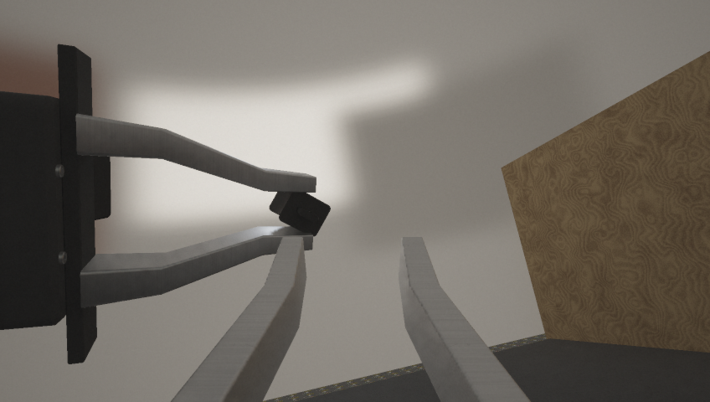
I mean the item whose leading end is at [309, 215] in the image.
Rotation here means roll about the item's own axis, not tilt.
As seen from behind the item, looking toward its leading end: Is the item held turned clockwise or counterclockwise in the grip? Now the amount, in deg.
Counterclockwise, 27 deg
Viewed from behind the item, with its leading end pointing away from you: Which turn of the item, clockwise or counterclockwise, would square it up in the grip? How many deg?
Clockwise, 27 deg
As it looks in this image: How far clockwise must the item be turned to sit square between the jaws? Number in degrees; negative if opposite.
-27
